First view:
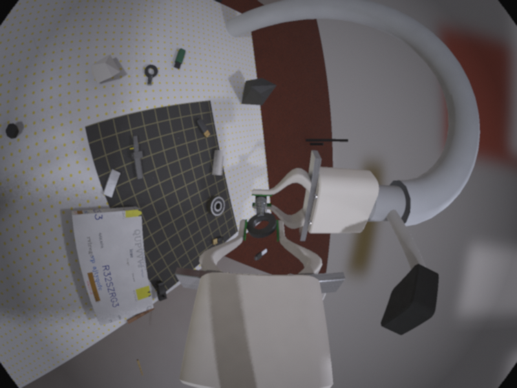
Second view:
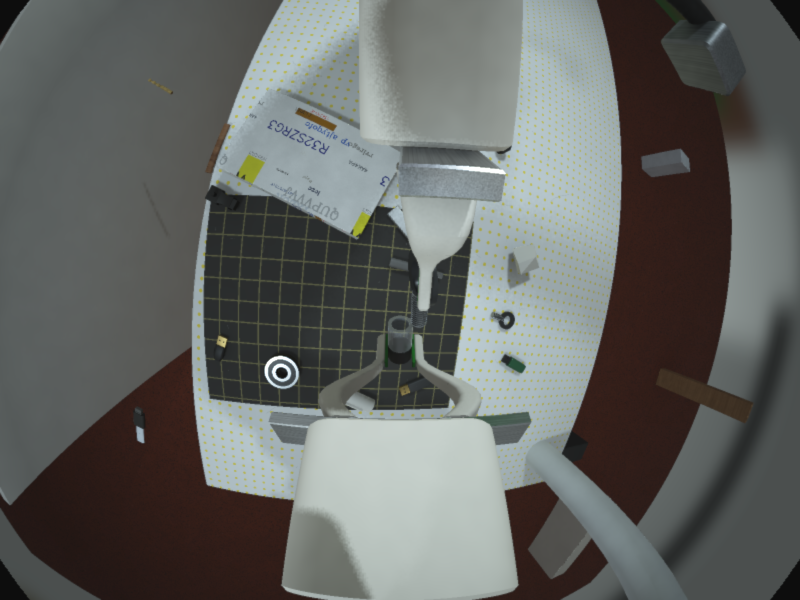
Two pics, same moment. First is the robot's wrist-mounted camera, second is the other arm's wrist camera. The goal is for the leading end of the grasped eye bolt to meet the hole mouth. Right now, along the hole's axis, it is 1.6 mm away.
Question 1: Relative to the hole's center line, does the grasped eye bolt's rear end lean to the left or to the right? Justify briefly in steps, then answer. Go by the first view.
Leading end at [260, 204]
30 mm back along its center line: [261, 227]
If it were straight, that would be at [259, 227]
The difference has a component of 2.1 px to the right
At about 1.23 px/mm, that's 2.1 / 1.23 = 1.7 mm
Its rear end leans asin(1.7 / 30) = 3° that way, so its leading end points to the left
So: Right
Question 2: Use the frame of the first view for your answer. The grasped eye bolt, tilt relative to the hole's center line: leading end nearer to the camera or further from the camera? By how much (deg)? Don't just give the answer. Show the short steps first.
If it were straight, the grasped eye bolt would be seen about 38° from end-on
It's seen about 38° from end-on
Its rear end leans 38 - 38 = 0°
So: 0 degrees
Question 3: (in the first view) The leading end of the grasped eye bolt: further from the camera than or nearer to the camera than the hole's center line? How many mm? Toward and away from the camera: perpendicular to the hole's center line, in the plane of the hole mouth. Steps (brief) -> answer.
The first view: leading end at [260, 204], hole at [260, 210]
The second view: leading end at [418, 321], hole at [400, 324]
Let g be the gap along the axis, d the offset away from the first view's camera, and s the offset to the right in the first view
s ≈ -0.2 mm
In the first view it looks -5.6 mm out along the axis: 0.65 g + 0.76 d = -5.6
In the second view it looks 8.6 mm across the axis (right is positive): -1.0 d - 0.02 s = 8.6
Solving: g = 1.4 mm, d = -8.6 mm
So: 8.6 mm nearer
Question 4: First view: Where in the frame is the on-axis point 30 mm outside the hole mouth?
[259, 233]
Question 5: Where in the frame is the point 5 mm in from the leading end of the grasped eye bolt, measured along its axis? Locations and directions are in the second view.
[419, 314]
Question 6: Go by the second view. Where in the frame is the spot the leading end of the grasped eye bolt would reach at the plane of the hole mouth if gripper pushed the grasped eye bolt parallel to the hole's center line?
[418, 324]
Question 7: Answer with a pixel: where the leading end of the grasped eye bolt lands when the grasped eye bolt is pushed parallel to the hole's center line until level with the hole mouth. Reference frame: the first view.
[260, 203]
